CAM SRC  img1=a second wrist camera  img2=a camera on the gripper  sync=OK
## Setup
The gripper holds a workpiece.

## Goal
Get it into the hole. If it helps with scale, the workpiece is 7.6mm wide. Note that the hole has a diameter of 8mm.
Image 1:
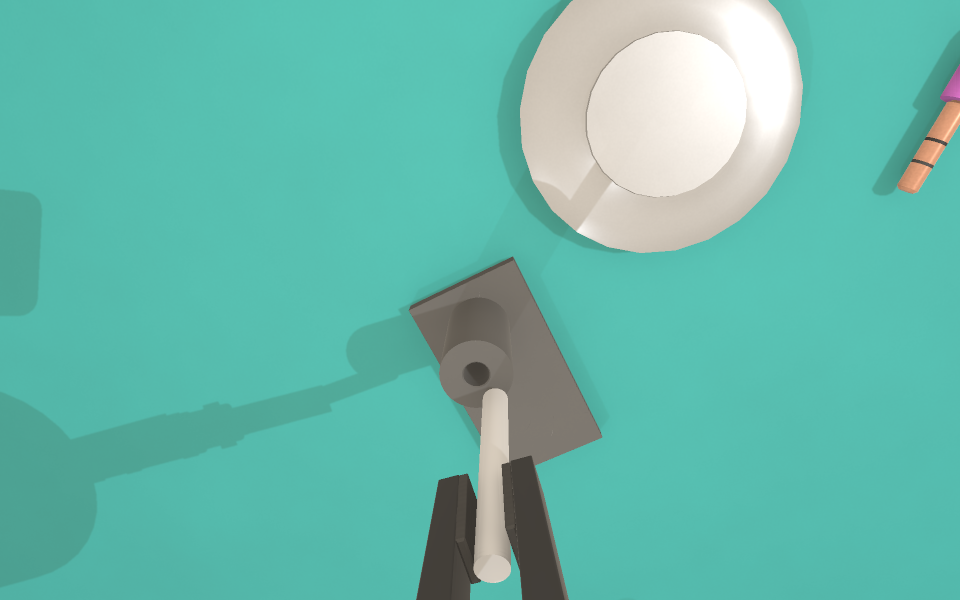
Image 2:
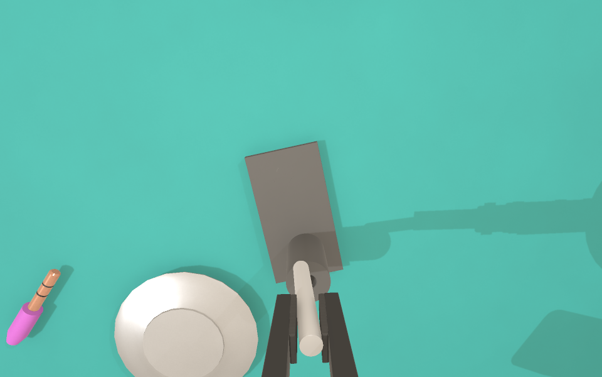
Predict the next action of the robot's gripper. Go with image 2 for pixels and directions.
Swing the workpiece's tail end 3° away from the camera, pivoting on its leading end. Shift the workpiece 3.2 mm right and 8.7 mm away from the camera. Then slide it straight in.
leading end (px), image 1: (495, 399)
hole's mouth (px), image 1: (476, 374)
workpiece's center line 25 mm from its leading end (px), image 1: (494, 449)
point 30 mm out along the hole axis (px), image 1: (473, 427)
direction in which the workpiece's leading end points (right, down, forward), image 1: [0.03, -0.38, 0.93]
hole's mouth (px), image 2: (308, 282)
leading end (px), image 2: (300, 268)
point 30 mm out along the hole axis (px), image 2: (311, 316)
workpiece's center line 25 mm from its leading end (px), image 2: (303, 290)
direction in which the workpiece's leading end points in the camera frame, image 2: [-0.05, -0.17, 0.98]
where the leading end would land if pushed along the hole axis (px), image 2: (300, 266)
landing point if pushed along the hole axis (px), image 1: (495, 396)
